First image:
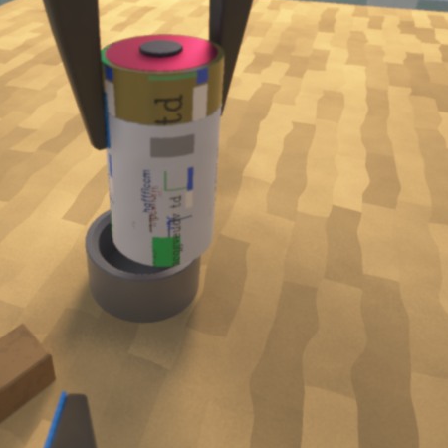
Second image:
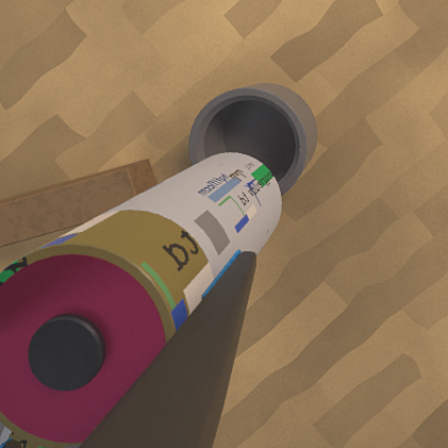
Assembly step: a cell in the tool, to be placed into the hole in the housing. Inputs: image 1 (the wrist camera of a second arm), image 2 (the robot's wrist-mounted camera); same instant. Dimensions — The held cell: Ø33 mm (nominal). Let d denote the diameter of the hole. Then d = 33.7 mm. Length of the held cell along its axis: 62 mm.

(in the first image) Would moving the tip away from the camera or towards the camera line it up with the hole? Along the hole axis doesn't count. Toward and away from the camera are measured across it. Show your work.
The first image: tip at (162, 231), hole at (143, 236)
The second image: tip at (231, 203), hole at (247, 147)
Let g be the gap along the axis, d the offset away from the first image's camera, and s the offset to the right in the first image
s ≈ 6.6 mm
In the first image it looks 1.5 mm out along the axis: 0.75 g + 0.67 d - 0.02 s = 1.5
In the second image it looks 13.6 mm out along the axis: 0.41 g - 0.81 d - 0.41 s = 13.6
Solving: g = 13.9 mm, d = -13.1 mm
Final answer: Away
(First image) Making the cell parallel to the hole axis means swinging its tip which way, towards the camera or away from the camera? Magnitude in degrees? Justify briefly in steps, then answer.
Tip at (162, 231)
50 mm back along its center line: (161, 89)
If it were straight, that would be at (164, 91)
The difference has a component of 2.3 px away from the camera
At about 1.52 px/mm, that's 2.3 / 1.52 = 1.5 mm
Its rear end leans asin(1.5 / 50) = 2° that way, so its tip points towards the camera
Final answer: Away, 2 degrees
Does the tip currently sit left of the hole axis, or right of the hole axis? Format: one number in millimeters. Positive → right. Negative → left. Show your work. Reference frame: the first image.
Tip at (162, 231), hole at (143, 236)
Gap along the axis ≈ 13.8 mm
Pushed straight in, it lands at (161, 262)
Its miss has a component of 18.4 px right
Scale that way ≈ 2.81 px/mm
Offset = 18.4 / 2.81 = 6.5 mm
Final answer: 6.5
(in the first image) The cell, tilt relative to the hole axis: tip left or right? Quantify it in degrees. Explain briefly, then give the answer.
Tip at (162, 231)
50 mm back along its center line: (161, 89)
If it were straight, that would be at (164, 91)
The difference has a component of 2.7 px left
At about 3.66 px/mm, that's 2.7 / 3.66 = 0.7 mm
Its rear end leans asin(0.7 / 50) = 1° that way, so its tip points right
Final answer: Right, 1 degree
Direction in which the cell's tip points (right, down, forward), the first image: [0.03, 0.86, 0.50]
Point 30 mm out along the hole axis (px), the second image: (207, 175)
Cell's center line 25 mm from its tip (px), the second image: (190, 239)
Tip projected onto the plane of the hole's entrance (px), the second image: (246, 187)
